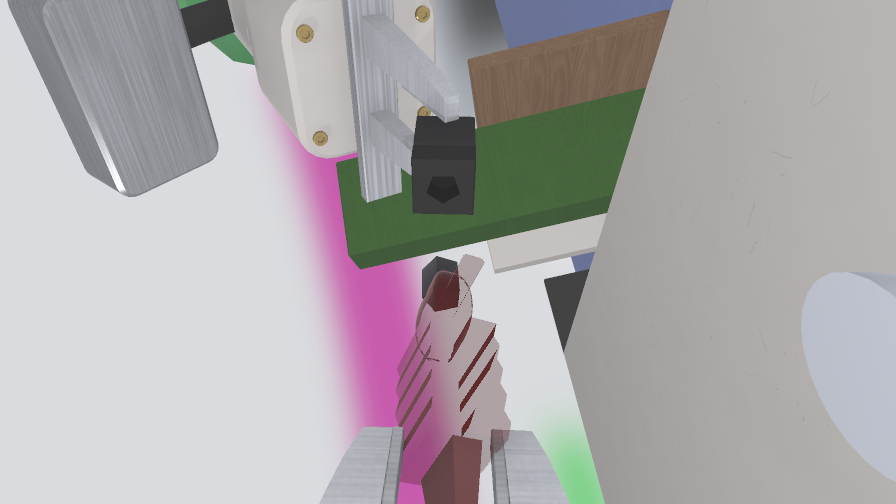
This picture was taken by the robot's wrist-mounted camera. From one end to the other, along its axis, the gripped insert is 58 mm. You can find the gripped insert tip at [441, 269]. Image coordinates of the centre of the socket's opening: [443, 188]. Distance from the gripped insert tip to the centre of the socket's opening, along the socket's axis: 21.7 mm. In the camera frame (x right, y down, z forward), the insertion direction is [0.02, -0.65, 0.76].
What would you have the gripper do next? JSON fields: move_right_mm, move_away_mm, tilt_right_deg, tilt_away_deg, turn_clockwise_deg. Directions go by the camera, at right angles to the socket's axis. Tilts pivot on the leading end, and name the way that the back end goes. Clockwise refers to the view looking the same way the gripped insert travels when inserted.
{"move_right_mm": -0.3, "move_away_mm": -6.2, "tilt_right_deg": -3, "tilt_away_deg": 1, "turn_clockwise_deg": -21}
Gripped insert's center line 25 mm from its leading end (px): [445, 360]
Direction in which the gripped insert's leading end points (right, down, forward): [-0.04, -0.64, 0.77]
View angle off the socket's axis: 33 deg
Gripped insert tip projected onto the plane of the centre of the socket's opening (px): [443, 210]
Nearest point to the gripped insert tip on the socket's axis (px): [440, 246]
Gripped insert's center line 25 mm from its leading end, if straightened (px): [437, 361]
